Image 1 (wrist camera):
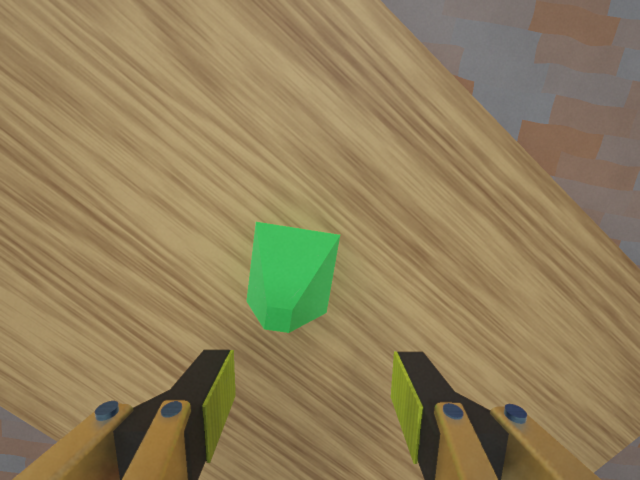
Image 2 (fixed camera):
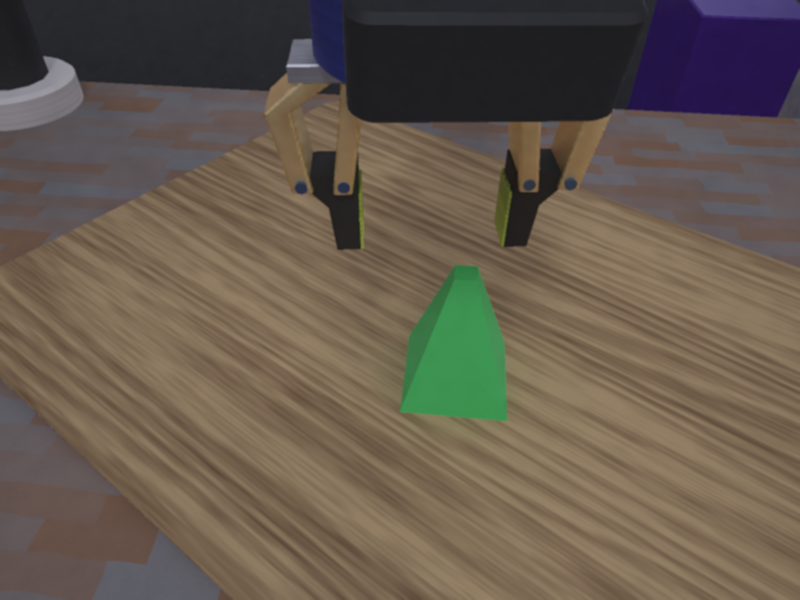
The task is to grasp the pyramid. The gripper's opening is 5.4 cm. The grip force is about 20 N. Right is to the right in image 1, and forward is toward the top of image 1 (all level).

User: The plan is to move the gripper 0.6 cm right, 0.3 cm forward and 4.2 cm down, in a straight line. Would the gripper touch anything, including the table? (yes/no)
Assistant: yes
